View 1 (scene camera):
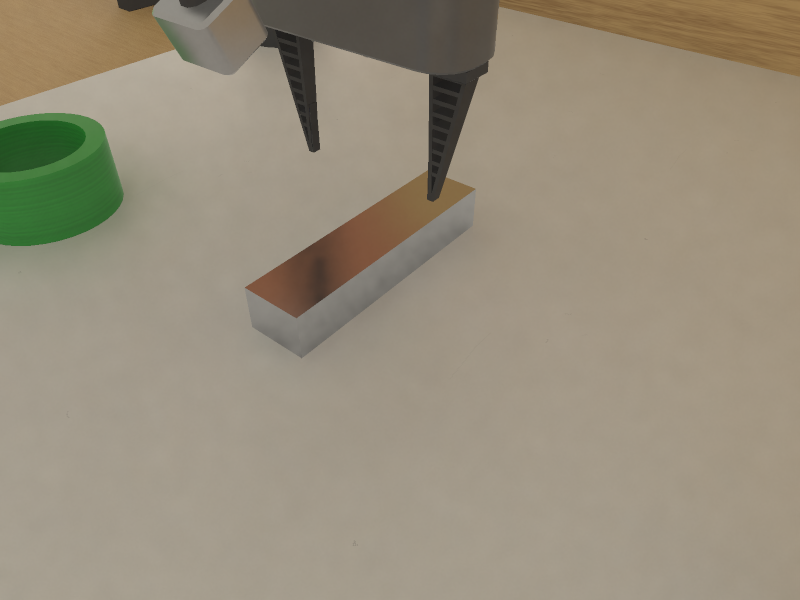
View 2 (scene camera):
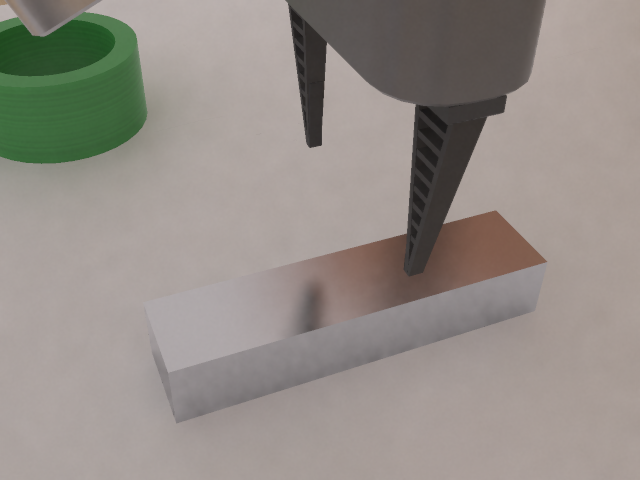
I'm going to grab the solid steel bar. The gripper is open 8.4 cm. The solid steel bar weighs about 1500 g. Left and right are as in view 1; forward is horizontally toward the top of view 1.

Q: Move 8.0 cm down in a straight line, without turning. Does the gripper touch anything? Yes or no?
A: Yes
